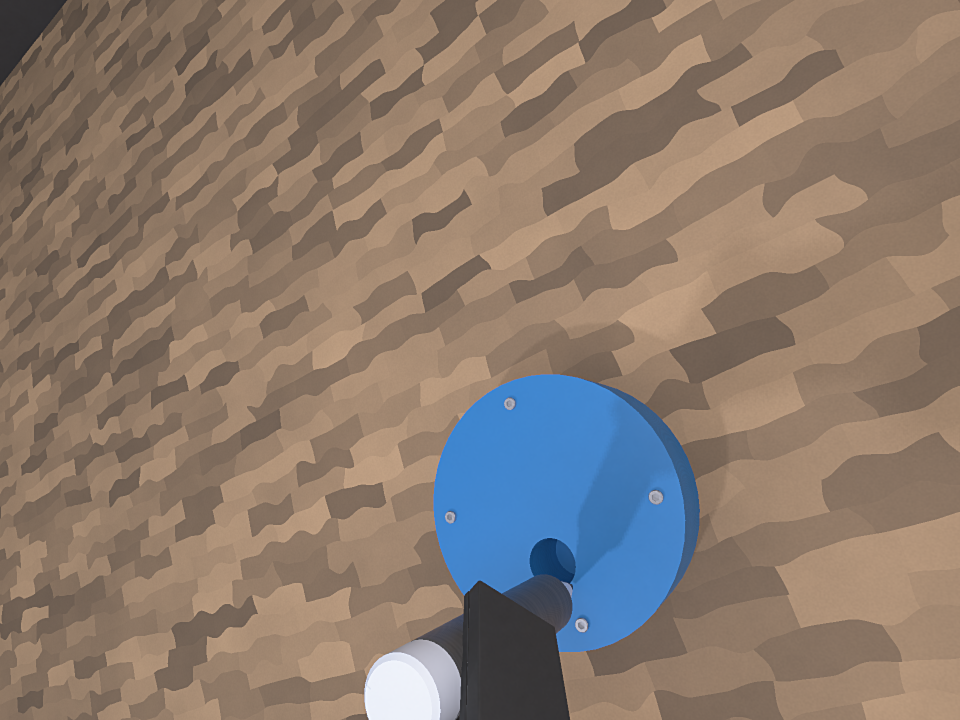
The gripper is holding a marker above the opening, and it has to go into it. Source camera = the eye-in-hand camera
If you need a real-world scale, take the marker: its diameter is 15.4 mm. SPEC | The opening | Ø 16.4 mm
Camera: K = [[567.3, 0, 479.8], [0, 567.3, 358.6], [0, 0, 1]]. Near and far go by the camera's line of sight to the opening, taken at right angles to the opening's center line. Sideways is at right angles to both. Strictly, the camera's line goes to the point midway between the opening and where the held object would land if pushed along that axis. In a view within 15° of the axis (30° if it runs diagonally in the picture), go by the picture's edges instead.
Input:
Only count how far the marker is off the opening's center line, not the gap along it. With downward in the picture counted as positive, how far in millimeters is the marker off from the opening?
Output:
+8.7 mm
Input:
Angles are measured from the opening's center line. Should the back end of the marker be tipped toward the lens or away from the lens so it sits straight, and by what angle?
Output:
Away from the lens, 4°
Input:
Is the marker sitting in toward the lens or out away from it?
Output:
in
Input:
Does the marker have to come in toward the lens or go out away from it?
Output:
out
